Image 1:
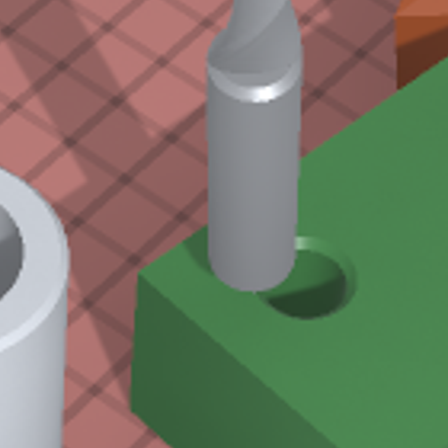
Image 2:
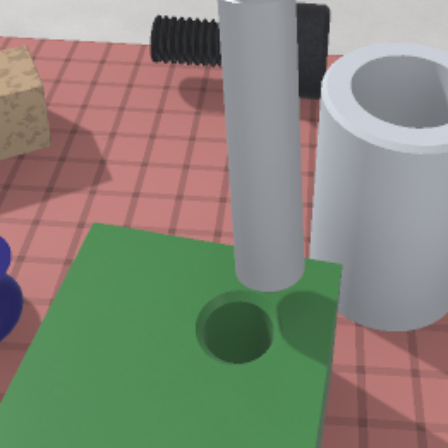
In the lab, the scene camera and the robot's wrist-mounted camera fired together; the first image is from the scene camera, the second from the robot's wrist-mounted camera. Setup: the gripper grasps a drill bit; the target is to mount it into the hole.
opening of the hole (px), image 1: (304, 277)
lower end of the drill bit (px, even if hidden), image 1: (252, 257)
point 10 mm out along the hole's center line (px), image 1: (309, 234)
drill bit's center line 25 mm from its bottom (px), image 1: (253, 173)
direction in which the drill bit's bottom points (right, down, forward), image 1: [0.00, 0.52, 0.86]
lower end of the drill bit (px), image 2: (270, 273)
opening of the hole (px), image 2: (238, 326)
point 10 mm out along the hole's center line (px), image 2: (239, 289)
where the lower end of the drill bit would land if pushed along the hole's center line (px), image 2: (269, 297)
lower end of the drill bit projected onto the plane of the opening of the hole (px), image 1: (249, 285)
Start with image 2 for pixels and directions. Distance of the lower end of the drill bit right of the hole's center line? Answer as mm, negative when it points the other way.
6
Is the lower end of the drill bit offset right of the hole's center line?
yes
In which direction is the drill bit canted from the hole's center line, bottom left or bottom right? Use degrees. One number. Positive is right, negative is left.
4
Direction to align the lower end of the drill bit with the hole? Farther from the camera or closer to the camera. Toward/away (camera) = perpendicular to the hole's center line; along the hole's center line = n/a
closer
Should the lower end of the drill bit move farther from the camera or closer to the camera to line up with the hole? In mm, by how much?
6 mm closer
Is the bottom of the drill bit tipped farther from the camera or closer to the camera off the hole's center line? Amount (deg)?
11° closer
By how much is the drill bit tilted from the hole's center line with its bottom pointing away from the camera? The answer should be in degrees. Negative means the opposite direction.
-11
